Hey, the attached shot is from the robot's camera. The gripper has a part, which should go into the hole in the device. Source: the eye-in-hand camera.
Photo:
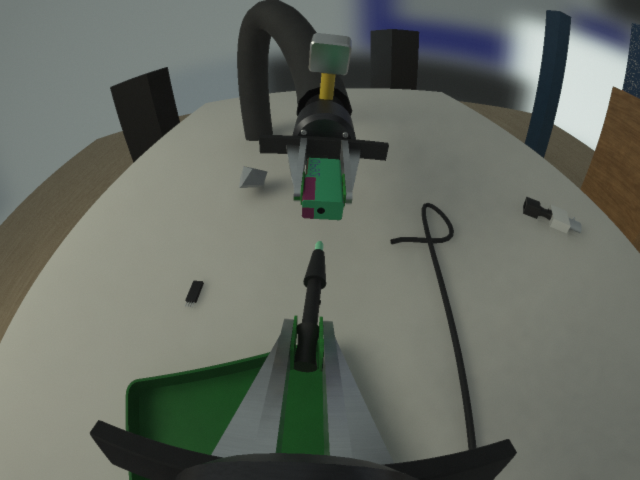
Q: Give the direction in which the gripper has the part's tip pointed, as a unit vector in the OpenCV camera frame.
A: [0.08, -0.65, 0.76]
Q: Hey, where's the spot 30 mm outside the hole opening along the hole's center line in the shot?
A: (320, 246)
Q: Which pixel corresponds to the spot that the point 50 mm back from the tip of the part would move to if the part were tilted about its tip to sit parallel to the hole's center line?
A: (317, 322)
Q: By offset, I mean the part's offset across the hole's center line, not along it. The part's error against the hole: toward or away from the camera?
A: Away
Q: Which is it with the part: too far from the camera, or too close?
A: Too far from the camera, 5 mm.
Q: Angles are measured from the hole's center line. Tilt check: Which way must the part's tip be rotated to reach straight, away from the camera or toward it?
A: The tip must be rotated 5° toward the camera.
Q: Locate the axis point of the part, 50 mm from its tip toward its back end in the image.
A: (310, 317)
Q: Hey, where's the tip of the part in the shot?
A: (319, 242)
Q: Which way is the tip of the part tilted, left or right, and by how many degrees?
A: Right, 4 degrees
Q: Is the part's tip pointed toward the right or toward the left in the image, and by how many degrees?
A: Toward the right, 4°
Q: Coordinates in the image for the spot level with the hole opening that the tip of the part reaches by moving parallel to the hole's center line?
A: (320, 216)
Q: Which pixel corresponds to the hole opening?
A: (321, 210)
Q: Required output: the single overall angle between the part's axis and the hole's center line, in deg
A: 6°
